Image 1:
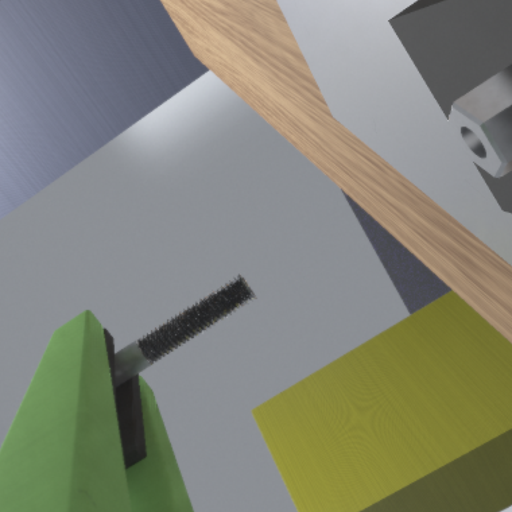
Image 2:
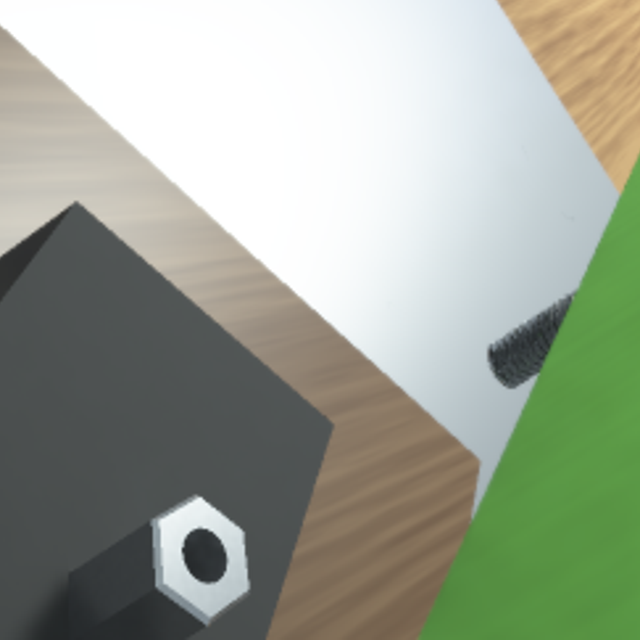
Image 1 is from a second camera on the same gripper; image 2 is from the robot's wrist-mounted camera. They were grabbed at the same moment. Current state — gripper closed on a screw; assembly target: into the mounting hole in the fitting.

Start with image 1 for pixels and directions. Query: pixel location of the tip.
(248, 285)
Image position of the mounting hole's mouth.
(473, 142)
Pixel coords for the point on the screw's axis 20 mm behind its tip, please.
(120, 367)
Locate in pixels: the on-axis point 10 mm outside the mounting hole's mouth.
(398, 190)
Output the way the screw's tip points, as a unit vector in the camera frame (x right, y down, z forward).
[0.81, -0.55, -0.18]
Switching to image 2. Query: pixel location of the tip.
(502, 366)
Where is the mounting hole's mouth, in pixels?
(205, 555)
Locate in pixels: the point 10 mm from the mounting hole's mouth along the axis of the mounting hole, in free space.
(295, 497)
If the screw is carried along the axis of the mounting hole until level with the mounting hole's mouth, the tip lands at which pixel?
(204, 556)
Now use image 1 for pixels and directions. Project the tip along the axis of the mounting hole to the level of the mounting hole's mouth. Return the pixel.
(473, 142)
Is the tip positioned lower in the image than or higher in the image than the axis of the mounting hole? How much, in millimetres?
0.0 mm
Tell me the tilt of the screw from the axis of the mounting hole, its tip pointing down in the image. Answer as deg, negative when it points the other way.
0
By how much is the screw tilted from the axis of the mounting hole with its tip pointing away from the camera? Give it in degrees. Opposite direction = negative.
0
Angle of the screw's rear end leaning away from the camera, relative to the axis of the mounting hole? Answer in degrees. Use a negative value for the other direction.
0
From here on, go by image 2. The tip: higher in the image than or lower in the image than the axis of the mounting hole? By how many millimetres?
0.0 mm
